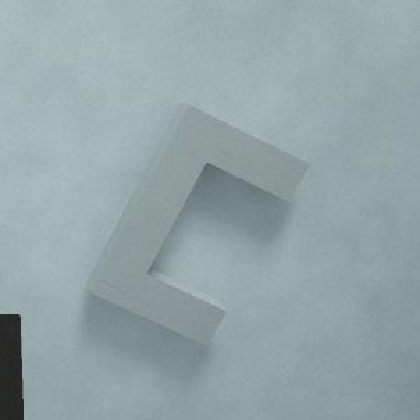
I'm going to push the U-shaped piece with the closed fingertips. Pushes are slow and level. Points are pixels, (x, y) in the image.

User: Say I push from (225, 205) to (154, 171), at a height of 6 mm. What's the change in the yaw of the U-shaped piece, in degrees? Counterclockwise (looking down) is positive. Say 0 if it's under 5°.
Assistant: 25
